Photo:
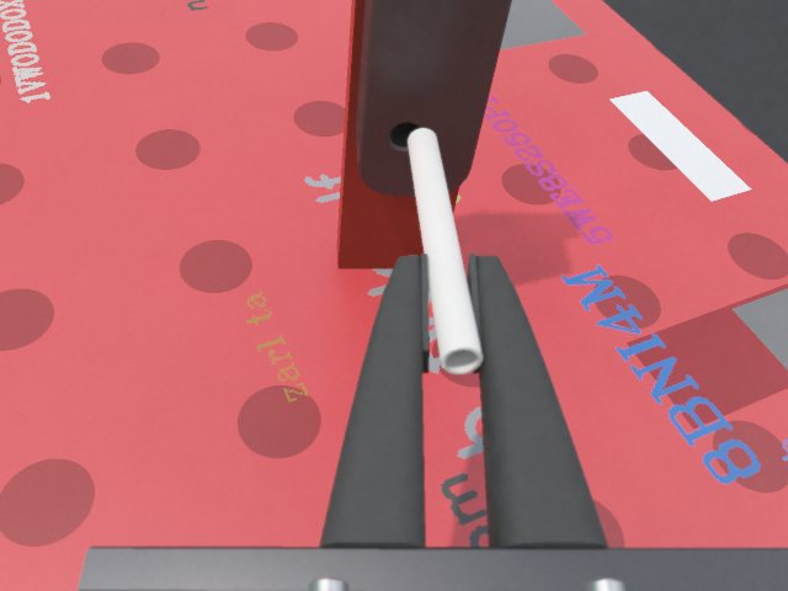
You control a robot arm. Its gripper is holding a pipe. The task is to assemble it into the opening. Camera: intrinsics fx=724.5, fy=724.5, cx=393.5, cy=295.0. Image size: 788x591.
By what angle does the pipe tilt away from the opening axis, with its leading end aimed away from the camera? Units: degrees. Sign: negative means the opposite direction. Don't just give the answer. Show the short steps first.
Leading end at (422, 141)
50 mm back along its center line: (449, 293)
If it were straight, that would be at (451, 321)
The difference has a component of 26.3 px nearer to the camera
At about 3.47 px/mm, that's 26.3 / 3.47 = 7.6 mm
Its back end leans asin(7.6 / 50) = 9° that way, so its leading end points further from the camera
Answer: +9
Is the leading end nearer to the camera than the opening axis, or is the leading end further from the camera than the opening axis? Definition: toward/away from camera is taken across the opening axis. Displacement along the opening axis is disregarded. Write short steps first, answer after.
Leading end at (422, 141), opening at (406, 137)
Gap along the axis ≈ 10.0 mm
Pushed straight in, it lands at (417, 113)
Its miss has a component of 21.5 px nearer to the camera
Scale that way ≈ 3.45 px/mm
Offset = 21.5 / 3.45 = 6.2 mm
Answer: Nearer
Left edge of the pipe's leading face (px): (407, 143)
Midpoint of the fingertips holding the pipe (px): (447, 266)
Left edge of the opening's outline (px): (391, 139)
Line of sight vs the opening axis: 39°
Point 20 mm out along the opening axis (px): (414, 195)
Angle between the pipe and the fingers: 13°
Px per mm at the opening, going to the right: 4.2
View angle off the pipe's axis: 31°
